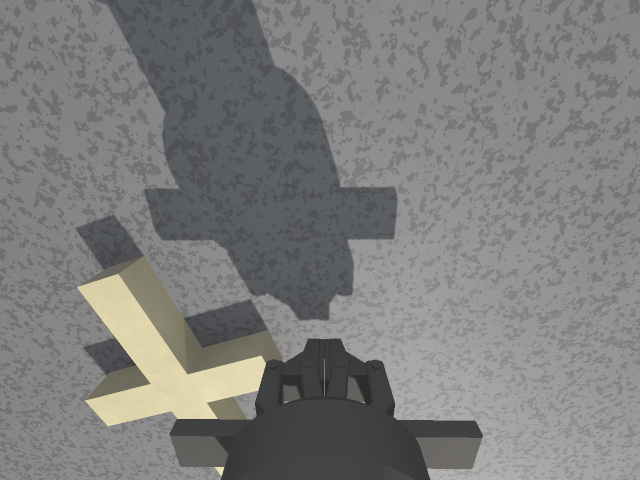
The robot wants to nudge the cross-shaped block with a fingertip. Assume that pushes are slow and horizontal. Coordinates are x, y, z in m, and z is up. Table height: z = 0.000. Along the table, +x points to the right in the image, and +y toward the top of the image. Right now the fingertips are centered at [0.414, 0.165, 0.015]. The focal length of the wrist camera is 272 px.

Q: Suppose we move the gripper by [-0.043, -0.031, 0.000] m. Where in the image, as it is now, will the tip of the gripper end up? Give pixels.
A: [248, 392]

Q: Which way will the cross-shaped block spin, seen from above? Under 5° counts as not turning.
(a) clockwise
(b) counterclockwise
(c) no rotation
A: a

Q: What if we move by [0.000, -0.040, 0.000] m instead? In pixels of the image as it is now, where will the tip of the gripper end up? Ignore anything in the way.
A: [324, 404]

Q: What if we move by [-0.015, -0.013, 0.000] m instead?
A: [297, 369]

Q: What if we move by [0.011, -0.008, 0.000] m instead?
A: [344, 362]
